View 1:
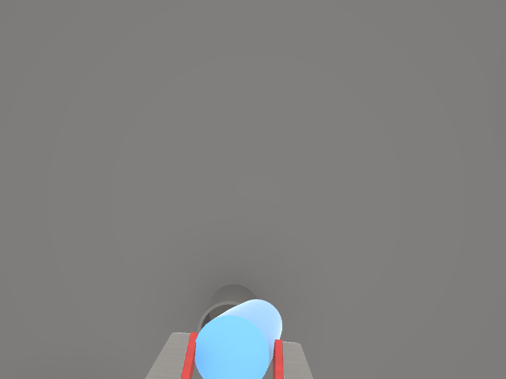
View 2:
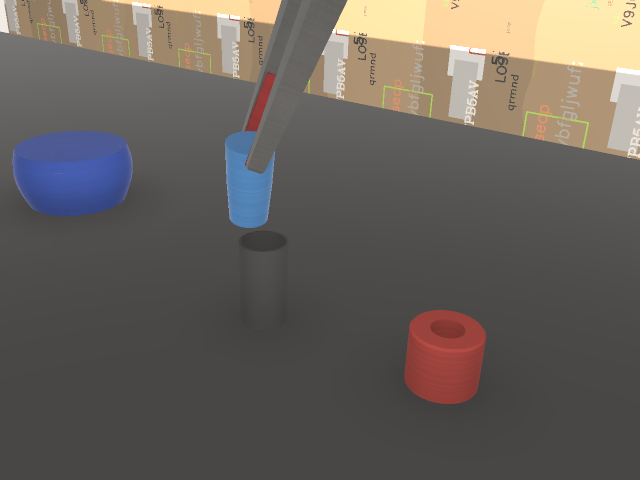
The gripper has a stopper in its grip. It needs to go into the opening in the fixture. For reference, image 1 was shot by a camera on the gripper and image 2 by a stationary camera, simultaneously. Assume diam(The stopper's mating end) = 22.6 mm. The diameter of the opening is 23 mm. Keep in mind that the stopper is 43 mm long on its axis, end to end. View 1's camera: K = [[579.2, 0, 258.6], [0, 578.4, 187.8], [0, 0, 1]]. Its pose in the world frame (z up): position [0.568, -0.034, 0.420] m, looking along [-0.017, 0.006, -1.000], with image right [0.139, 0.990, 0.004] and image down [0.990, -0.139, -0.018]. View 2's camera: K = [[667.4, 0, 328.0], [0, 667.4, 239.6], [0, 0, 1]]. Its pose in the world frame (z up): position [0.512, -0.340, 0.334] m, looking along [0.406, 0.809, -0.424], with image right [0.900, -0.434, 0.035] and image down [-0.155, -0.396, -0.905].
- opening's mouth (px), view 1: x=229, y=333
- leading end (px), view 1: x=257, y=324
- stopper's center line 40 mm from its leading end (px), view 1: x=233, y=351
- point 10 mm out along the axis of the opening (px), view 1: x=228, y=339
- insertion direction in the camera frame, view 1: [0.00, 0.02, 1.00]
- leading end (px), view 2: x=248, y=217
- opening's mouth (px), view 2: x=263, y=240
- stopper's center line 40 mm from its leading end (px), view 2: x=250, y=147
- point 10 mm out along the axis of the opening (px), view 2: x=263, y=222
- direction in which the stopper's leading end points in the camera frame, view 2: [-0.09, 0.81, 0.58]
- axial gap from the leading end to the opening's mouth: 0.90 cm
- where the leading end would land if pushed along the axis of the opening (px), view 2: x=248, y=233
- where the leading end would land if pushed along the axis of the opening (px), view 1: x=257, y=319
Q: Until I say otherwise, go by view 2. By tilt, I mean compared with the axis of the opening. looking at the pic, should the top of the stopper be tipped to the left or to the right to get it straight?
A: left
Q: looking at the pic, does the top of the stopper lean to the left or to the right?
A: right
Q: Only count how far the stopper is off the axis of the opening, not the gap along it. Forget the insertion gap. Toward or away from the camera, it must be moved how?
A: Toward the camera
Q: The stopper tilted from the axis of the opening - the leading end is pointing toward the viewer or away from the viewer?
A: away
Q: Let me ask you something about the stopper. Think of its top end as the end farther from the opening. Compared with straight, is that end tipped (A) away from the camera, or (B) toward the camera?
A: B
